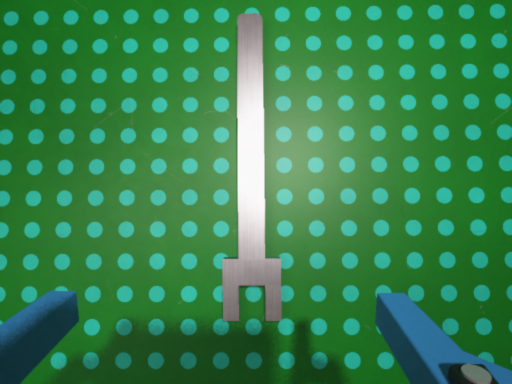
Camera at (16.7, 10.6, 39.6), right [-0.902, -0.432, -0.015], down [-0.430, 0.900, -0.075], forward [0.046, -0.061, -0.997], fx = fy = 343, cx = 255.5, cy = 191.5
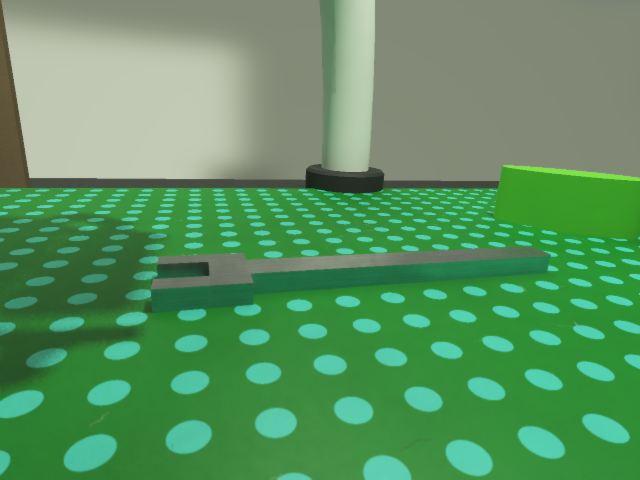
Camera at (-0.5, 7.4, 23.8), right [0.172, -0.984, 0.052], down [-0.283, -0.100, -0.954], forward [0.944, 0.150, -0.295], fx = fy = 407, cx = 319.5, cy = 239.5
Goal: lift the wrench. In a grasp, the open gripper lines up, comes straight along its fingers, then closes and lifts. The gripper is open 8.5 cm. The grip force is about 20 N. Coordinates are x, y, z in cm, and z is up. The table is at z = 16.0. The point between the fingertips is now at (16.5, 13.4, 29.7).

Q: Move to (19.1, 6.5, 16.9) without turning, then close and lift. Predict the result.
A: It's held firmly, and lifts cleanly.
